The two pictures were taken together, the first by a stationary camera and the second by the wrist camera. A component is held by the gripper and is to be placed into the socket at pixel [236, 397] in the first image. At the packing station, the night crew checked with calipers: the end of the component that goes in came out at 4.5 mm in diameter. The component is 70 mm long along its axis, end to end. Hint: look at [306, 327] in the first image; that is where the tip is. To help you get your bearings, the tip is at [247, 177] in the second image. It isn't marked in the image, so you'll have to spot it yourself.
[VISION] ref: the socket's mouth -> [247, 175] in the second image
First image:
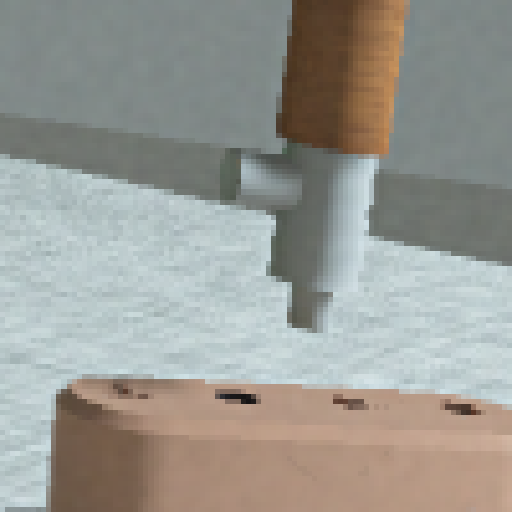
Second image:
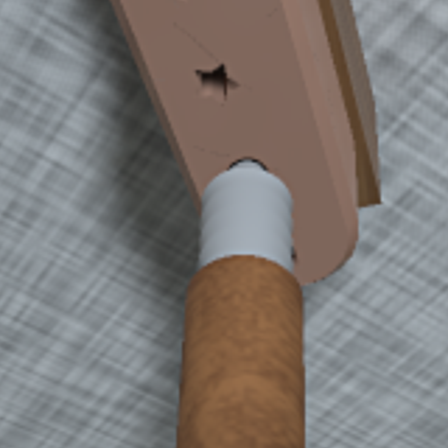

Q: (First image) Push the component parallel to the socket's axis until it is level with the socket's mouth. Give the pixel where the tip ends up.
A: [300, 405]

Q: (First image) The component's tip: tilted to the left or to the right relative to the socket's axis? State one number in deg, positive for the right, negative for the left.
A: -3

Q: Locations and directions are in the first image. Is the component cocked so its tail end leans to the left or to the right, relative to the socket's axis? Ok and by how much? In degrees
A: Right, 3°

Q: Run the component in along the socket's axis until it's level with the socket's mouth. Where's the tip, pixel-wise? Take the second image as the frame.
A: [249, 127]

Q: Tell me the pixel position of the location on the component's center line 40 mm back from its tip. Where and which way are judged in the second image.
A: [241, 433]

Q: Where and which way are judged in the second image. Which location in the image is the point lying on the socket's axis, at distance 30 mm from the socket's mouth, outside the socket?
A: [243, 354]

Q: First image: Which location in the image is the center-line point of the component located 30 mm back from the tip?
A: [341, 66]

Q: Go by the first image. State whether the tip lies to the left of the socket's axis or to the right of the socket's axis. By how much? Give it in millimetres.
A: Right, 7 mm

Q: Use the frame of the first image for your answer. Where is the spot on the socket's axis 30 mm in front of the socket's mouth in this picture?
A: [256, 135]

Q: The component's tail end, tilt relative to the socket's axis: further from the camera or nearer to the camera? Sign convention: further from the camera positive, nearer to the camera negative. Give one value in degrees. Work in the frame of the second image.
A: -3
